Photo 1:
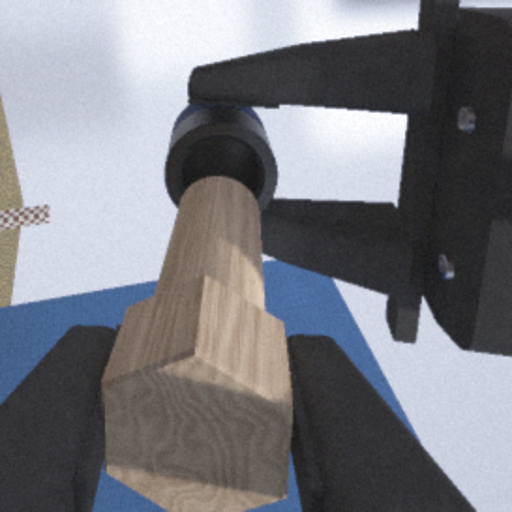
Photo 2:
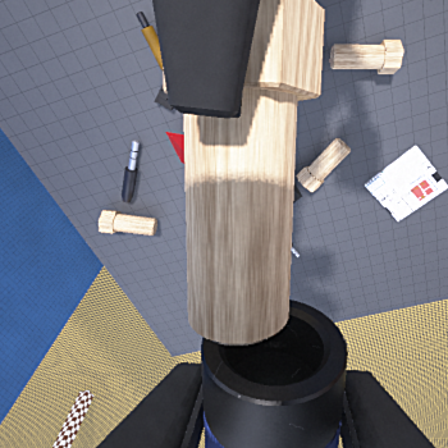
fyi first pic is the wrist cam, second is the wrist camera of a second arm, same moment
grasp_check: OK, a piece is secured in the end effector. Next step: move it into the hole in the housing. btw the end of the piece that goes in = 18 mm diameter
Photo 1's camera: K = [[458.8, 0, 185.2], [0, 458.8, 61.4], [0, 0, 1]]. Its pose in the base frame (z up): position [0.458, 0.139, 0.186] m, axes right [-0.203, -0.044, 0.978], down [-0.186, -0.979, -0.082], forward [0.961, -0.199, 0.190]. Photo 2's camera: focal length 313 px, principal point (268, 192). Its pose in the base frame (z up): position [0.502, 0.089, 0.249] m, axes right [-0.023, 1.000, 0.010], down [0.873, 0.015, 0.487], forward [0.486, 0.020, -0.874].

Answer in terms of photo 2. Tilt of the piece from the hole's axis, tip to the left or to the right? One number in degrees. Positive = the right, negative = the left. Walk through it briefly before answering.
Tip at (239, 317)
30 mm back along its center line: (240, 151)
If it were straight, that would be at (238, 152)
The difference has a component of 1.6 px to the right
At about 6.22 px/mm, that's 1.6 / 6.22 = 0.3 mm
Its rear end leans asin(0.3 / 30) = 1° that way, so its tip points to the left
Answer: -1

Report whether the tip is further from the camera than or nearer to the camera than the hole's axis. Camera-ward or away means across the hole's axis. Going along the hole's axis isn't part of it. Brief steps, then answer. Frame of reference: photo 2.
Photo 2: tip at (239, 317), hole at (274, 338)
Photo 1: tip at (219, 211), hole at (220, 176)
Let g be the gap along the axis, d the offset away from photo 2's camera, and s the offset to the right in photo 2
s ≈ -6.5 mm
In photo 2 it looks 3.2 mm out along the axis: 0.77 g + 0.64 d + 0.04 s = 3.2
In photo 1 it looks -0.9 mm across the axis (right is positive): -1.0 d + 0.02 s = -0.9
Solving: g = 3.9 mm, d = 0.8 mm
Answer: further

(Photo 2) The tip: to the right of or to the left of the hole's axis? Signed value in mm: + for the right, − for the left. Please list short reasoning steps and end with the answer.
Tip at (239, 317), hole at (274, 338)
Gap along the axis ≈ 3.9 mm
Pushed straight in, it lands at (239, 335)
Its miss has a component of 35.0 px to the left
Scale that way ≈ 5.43 px/mm
Offset = 35.0 / 5.43 = 6.4 mm
Answer: -6.4
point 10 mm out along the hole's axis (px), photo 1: (222, 198)
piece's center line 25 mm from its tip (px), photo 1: (210, 285)
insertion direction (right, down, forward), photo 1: [0.05, -0.20, 0.98]
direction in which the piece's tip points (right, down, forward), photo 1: [0.13, -0.20, 0.97]
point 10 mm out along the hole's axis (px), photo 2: (275, 290)
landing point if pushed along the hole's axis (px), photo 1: (218, 202)

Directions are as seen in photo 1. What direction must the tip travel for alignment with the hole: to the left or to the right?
right

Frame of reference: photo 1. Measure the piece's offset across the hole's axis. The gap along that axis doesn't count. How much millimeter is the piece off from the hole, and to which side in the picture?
0.8 mm to the left
